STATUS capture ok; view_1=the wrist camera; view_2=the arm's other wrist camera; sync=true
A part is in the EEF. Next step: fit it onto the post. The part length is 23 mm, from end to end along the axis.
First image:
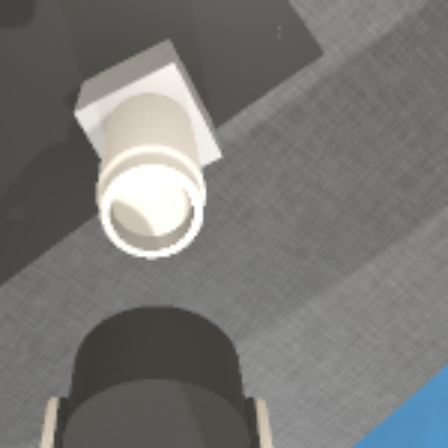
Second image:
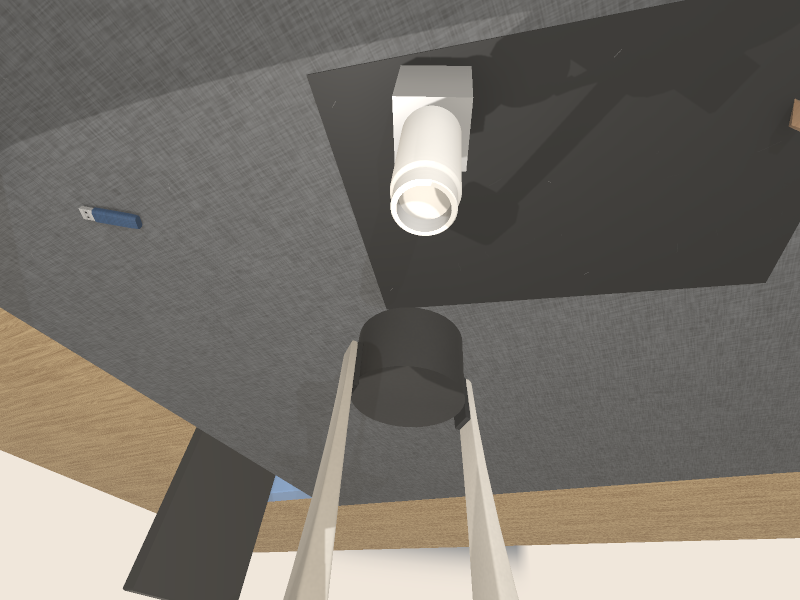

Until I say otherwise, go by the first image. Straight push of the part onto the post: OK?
Yes. It's lined up and straight, so slide it straight on.
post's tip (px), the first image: (151,213)
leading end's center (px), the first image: (156,373)
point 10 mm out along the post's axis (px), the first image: (152,227)
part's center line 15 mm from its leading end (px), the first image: (156,421)
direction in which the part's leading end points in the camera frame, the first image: [0.01, -0.56, 0.83]
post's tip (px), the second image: (423,209)
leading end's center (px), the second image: (410,341)
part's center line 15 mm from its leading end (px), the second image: (408,377)
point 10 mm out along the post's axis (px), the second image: (422,222)
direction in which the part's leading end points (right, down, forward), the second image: [0.06, -0.72, 0.70]
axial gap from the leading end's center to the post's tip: 80.8 mm
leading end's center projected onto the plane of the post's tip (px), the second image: (423,209)
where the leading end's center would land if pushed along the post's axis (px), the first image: (151,213)
